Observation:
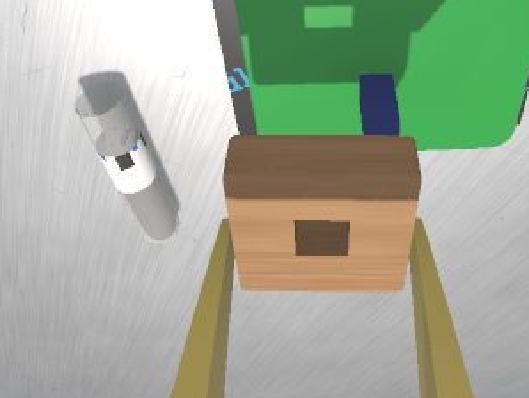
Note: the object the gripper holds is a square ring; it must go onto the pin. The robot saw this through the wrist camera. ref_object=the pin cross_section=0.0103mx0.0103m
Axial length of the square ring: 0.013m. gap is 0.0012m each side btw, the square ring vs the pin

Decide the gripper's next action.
Tilt the square ring's tail end 6.3 degrees to the far side, pivoting on its leading end. Turn it 2.7 degrees counterclockwise, as seen from its tail end. Move the square ring 17.4 mm right and 8.5 mm to the far side. Then slide it straight on.
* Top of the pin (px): (382, 136)
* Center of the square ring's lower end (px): (322, 200)
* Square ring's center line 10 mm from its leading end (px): (322, 230)
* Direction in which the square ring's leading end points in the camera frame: [0.01, -0.74, 0.67]
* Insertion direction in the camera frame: [-0.03, -0.81, 0.59]
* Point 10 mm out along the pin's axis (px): (385, 162)
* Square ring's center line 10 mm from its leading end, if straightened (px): (323, 233)
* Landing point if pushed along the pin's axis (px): (319, 120)
